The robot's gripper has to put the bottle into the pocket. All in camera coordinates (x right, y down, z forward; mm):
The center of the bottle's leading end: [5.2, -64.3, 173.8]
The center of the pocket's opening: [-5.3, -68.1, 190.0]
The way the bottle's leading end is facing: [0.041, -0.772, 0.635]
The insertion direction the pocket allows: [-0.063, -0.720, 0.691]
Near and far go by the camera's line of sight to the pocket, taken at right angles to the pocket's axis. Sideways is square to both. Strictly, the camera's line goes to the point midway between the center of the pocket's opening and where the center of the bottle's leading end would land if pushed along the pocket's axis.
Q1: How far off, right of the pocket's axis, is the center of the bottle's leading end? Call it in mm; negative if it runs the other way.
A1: 10.6
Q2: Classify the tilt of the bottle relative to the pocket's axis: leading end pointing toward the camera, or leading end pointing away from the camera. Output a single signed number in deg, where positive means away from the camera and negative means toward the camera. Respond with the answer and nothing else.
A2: -4
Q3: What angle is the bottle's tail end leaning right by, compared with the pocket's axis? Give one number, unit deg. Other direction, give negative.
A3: -6
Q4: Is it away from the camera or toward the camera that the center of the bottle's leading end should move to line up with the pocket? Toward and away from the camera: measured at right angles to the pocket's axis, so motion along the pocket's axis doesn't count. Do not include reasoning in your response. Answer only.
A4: Away
